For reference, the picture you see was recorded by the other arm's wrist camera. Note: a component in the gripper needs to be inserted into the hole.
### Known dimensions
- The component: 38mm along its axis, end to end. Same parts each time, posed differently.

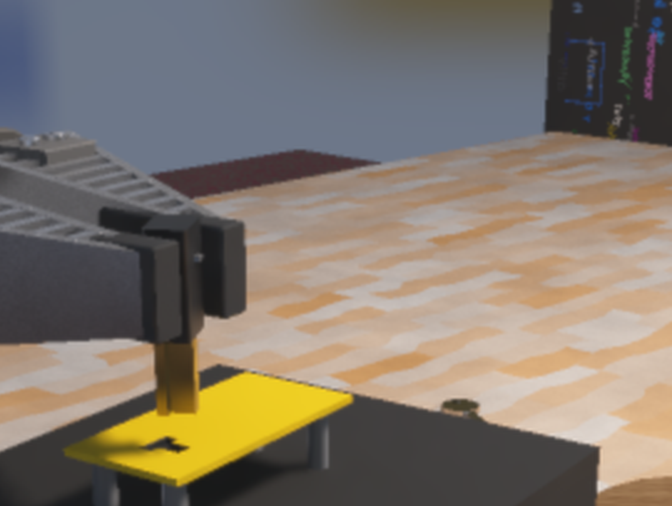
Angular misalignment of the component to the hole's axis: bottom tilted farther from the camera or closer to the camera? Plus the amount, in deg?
2° farther

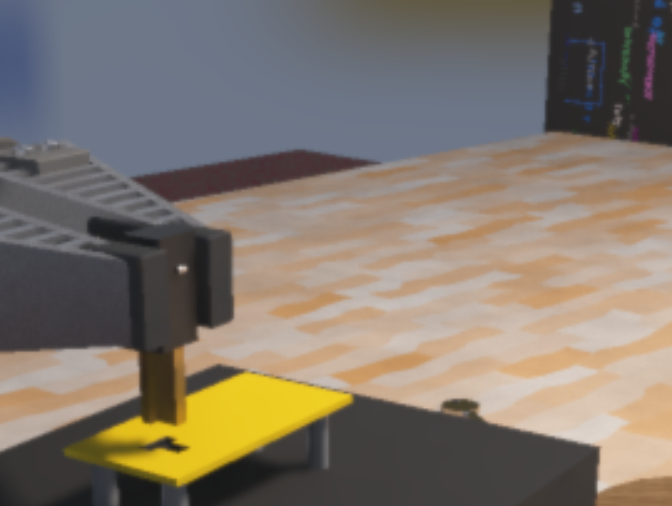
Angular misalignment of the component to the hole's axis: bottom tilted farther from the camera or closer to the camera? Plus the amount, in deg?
0°

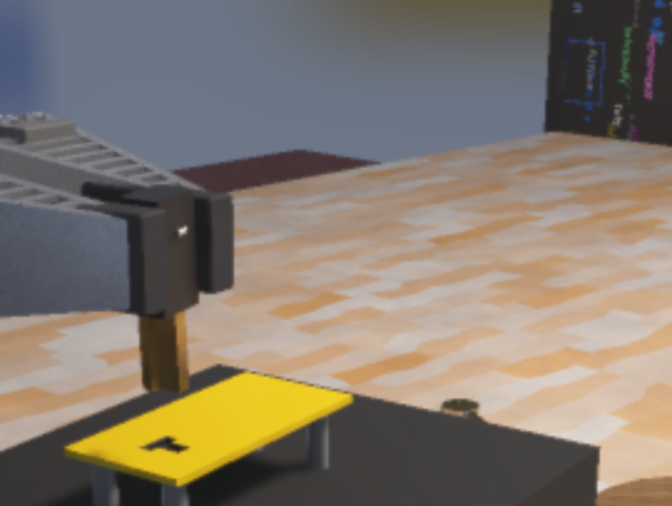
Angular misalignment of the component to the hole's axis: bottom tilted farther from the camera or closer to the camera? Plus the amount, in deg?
3° farther

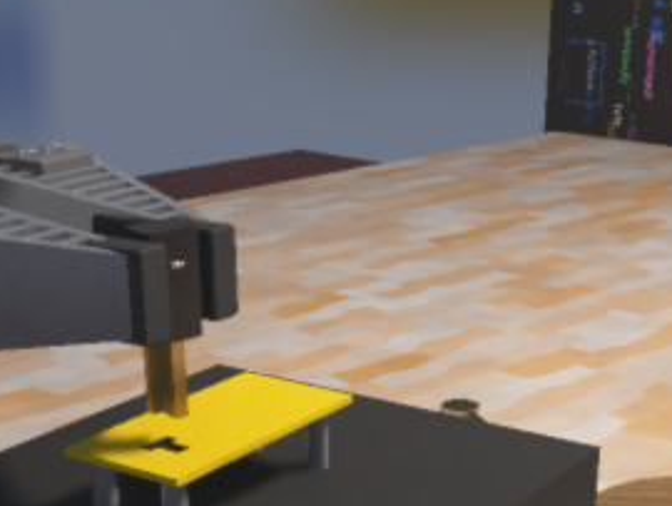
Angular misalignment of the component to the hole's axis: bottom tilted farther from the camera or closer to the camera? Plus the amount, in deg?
2° farther

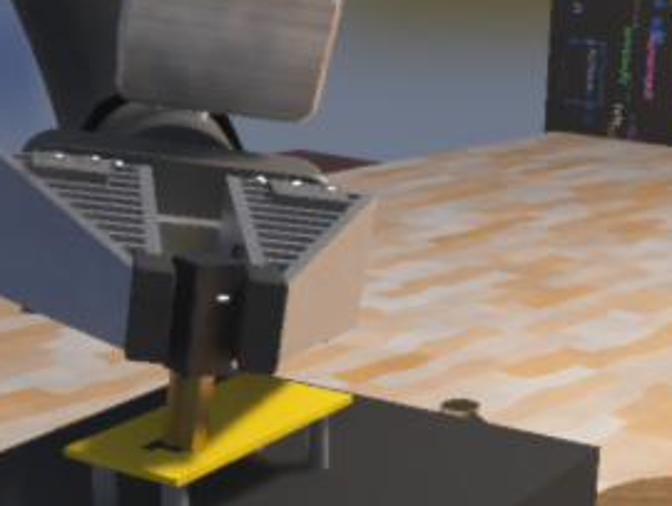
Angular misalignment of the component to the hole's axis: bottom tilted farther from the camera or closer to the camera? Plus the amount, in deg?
1° closer

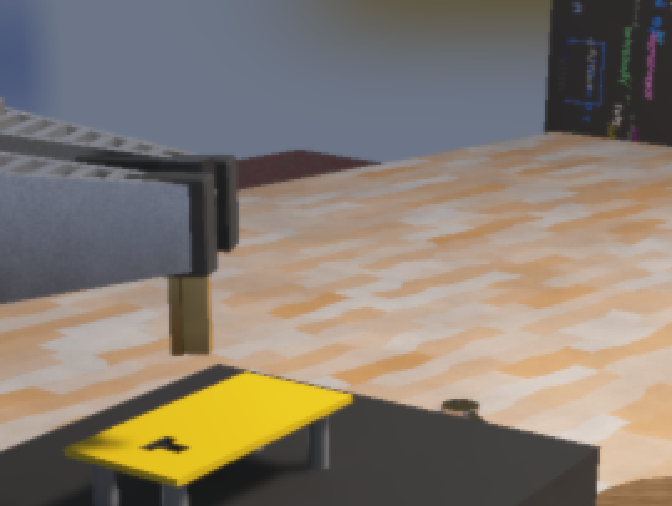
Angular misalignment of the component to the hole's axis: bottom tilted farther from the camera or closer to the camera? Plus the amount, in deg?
4° closer

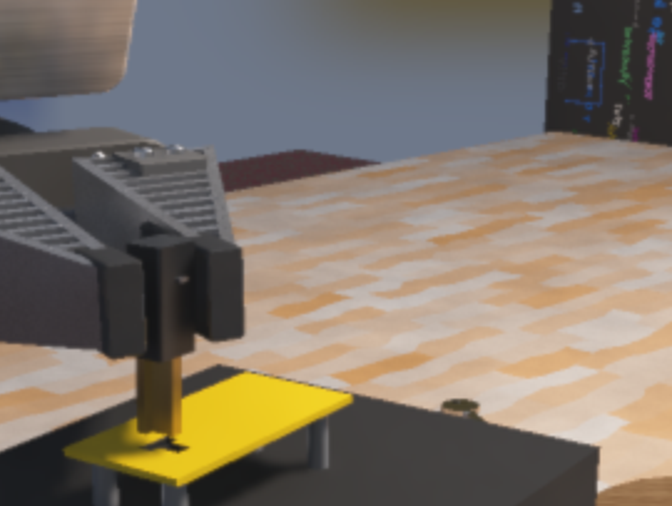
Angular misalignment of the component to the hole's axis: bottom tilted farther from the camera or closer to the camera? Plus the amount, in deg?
2° closer

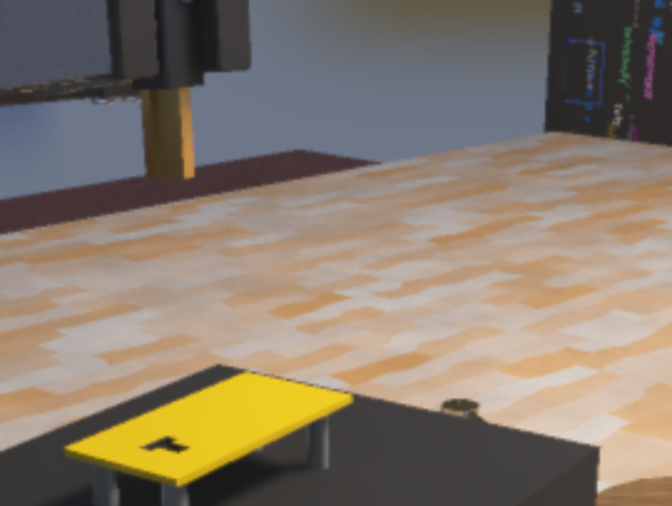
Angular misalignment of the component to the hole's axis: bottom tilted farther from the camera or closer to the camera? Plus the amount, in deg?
3° closer
